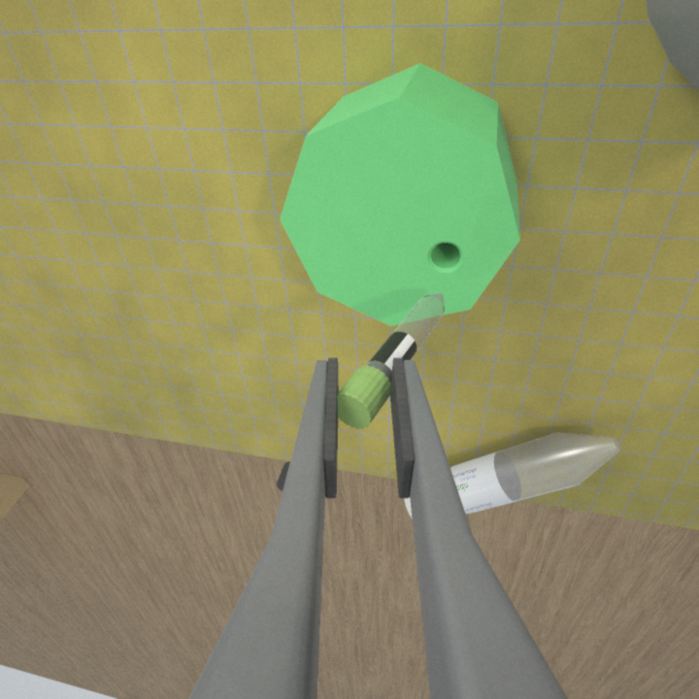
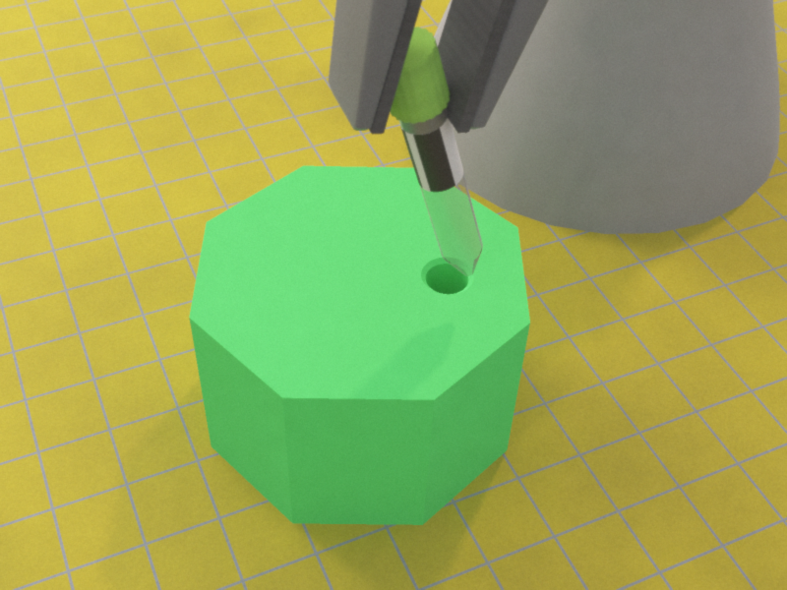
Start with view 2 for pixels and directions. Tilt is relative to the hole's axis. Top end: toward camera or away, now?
toward
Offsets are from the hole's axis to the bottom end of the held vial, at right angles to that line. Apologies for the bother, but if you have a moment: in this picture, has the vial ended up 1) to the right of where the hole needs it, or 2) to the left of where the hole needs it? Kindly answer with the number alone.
1
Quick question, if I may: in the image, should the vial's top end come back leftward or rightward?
It should come back 15° rightward.
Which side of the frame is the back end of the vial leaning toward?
Left
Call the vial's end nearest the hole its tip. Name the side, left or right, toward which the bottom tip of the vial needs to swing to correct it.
left
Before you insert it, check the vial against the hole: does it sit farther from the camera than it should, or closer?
Closer
